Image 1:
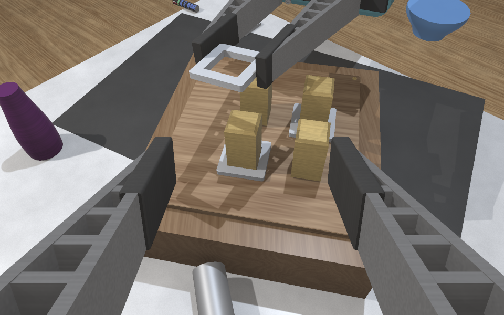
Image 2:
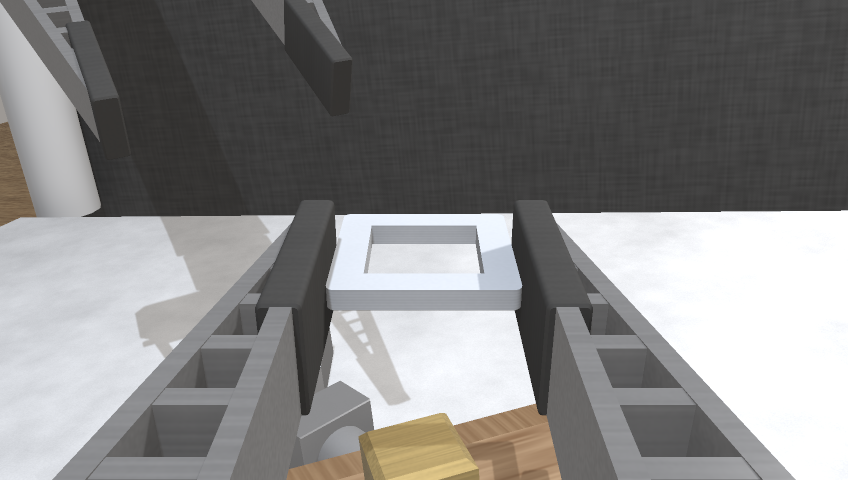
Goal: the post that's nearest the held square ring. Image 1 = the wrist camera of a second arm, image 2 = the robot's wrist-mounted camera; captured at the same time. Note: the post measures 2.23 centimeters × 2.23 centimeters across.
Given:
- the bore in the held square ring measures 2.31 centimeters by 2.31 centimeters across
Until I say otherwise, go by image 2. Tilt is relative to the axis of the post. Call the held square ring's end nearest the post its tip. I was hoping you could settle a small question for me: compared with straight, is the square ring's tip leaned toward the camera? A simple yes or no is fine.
No
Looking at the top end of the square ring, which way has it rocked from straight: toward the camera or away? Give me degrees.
Toward the camera, 4°
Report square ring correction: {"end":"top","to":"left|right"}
{"end":"top","to":"left"}
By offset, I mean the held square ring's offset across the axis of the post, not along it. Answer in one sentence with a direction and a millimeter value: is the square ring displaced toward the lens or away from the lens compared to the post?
It is displaced 1.8 mm away from the lens.
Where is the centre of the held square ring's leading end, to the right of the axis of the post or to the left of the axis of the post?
right
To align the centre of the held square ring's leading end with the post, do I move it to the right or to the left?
left
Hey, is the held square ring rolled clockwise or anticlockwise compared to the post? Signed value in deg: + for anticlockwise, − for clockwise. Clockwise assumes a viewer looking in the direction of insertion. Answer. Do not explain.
-17
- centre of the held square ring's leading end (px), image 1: (231, 69)
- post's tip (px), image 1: (243, 120)
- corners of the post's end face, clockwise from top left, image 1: (233, 109), (258, 113), (253, 131), (227, 128)
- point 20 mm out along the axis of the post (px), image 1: (242, 98)
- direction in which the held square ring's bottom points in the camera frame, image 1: [0.06, 0.70, 0.71]
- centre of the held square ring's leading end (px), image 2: (424, 267)
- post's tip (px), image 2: (414, 444)
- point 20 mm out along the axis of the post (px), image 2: (406, 368)
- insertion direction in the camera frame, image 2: [0.09, 0.93, 0.36]
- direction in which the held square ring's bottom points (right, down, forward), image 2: [0.00, 0.91, 0.42]
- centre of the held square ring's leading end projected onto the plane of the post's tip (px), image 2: (440, 436)
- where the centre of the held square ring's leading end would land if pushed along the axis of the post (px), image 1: (234, 119)
